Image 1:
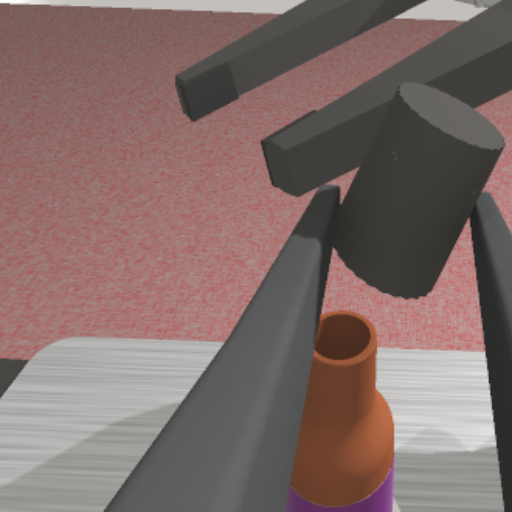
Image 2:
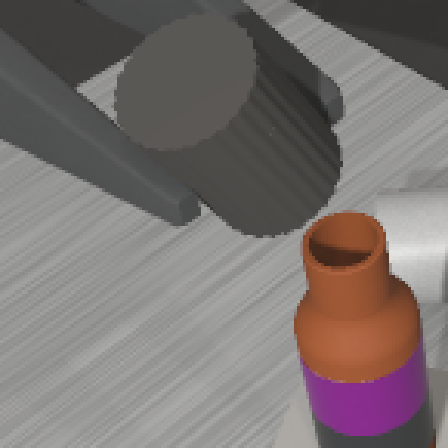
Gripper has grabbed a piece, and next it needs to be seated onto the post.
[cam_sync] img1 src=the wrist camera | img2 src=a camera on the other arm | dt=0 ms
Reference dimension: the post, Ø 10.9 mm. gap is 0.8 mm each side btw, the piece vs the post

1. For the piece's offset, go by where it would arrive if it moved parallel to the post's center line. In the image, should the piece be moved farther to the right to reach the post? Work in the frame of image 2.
Yes

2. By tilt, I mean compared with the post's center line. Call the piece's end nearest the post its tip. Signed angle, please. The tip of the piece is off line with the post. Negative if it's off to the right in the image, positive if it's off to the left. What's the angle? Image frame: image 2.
-19°

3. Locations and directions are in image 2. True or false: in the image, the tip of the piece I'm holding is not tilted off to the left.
True

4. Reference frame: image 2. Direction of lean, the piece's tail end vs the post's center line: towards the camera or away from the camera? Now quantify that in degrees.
Towards, 15°

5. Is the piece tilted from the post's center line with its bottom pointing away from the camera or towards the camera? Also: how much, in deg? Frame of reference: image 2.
Away, 15°

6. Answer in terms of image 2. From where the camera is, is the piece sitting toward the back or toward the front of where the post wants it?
front

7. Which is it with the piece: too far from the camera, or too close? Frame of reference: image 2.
Too close to the camera, 1.4 mm.
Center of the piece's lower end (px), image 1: [382, 252]
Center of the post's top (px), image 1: [340, 335]
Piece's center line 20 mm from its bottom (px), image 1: [443, 130]
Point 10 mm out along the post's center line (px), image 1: [341, 272]
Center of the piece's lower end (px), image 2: [277, 173]
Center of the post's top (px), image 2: [343, 241]
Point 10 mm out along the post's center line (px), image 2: [333, 184]
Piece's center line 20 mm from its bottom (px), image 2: [196, 92]
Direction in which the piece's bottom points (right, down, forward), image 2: [0.26, 0.45, 0.85]
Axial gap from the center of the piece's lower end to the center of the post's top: 14.9 mm
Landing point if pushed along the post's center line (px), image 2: [295, 258]
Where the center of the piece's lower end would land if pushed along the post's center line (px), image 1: [379, 350]

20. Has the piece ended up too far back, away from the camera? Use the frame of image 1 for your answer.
No

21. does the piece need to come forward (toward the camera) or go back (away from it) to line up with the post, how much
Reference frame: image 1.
back, 2.7 mm
